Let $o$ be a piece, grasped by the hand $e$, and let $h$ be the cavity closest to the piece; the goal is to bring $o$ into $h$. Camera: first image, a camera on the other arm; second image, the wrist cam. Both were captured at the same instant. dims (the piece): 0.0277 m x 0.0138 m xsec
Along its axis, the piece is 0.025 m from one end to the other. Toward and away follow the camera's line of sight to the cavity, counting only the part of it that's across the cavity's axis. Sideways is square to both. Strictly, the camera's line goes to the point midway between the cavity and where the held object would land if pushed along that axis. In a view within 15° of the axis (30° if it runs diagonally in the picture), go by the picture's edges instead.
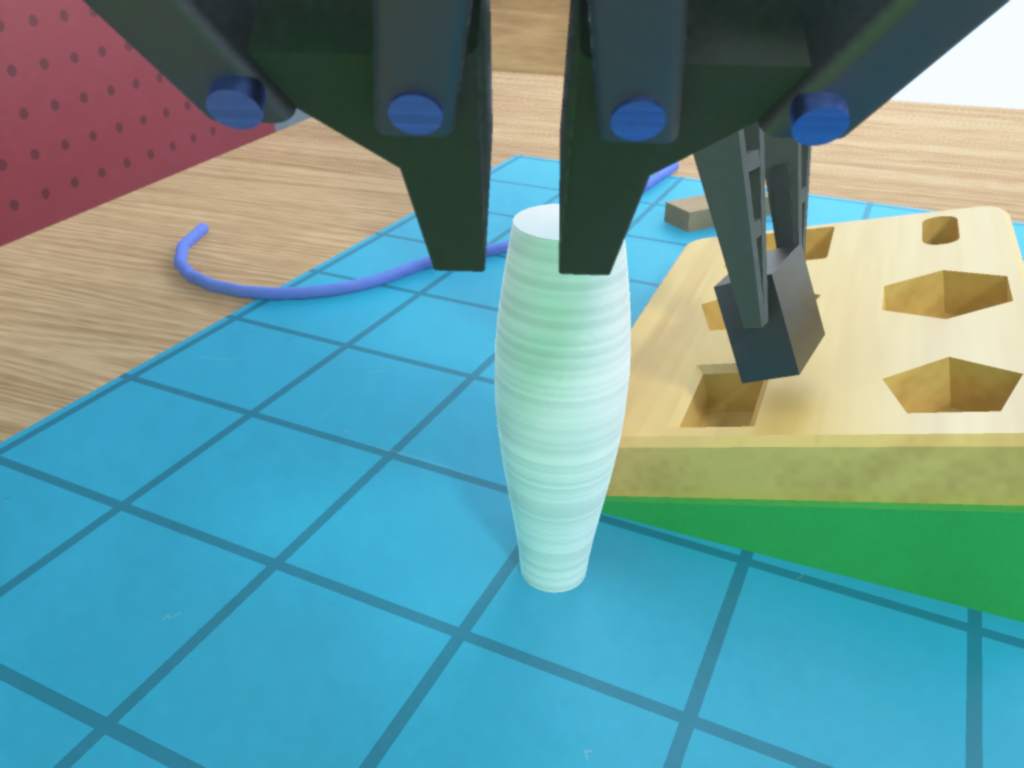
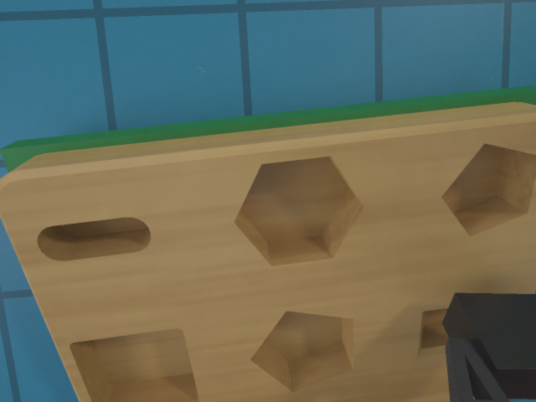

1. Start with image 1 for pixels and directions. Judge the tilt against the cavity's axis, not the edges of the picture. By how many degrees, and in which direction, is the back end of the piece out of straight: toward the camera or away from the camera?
8°, away from the camera

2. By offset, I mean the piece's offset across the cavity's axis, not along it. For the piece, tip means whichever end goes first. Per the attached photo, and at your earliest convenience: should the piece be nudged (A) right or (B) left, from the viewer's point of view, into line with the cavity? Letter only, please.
B

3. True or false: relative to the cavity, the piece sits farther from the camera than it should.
False

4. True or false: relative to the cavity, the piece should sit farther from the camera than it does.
True

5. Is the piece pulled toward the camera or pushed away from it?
pulled

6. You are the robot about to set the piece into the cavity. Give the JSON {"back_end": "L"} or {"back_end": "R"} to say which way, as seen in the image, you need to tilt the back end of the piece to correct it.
{"back_end": "R"}

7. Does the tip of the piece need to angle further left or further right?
Further left

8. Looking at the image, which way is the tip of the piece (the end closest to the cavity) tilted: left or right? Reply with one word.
right
